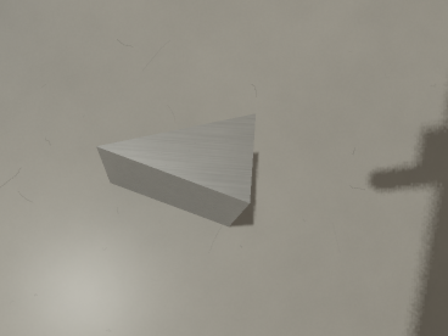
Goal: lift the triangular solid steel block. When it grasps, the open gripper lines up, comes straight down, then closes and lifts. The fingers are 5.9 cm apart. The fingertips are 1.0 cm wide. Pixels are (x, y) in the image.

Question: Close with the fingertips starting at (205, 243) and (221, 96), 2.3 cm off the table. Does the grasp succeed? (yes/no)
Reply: yes
